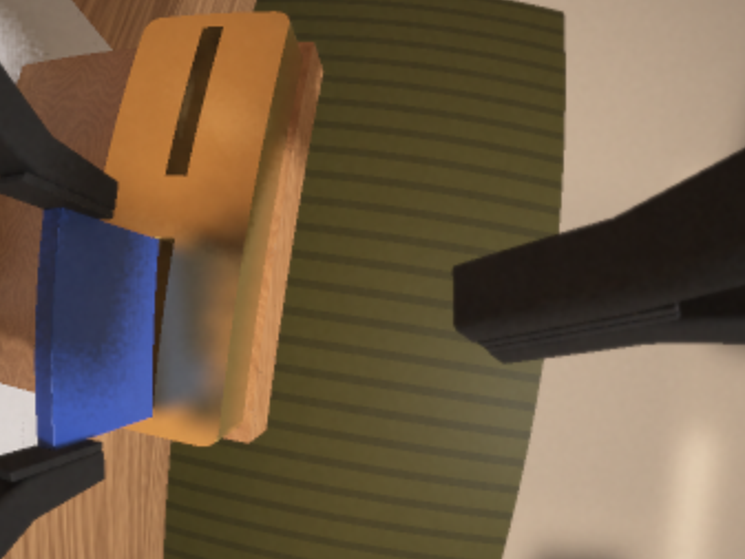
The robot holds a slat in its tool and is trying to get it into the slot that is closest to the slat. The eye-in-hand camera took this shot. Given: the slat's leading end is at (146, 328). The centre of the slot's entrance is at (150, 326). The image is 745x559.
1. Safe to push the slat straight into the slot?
No. Turn the slat 6° clockwise, as seen from its rear end. Then push it straight in.
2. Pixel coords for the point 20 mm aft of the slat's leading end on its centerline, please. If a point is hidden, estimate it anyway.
(111, 328)
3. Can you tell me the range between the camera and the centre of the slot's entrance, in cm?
16.4 cm
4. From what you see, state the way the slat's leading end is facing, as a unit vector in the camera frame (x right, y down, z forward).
[0.12, -0.05, 0.99]
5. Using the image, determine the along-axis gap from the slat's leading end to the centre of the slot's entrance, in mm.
4 mm
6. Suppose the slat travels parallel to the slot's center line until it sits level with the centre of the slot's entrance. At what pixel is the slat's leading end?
(151, 328)
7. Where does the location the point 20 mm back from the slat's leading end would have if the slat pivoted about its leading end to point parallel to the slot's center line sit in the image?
(112, 328)
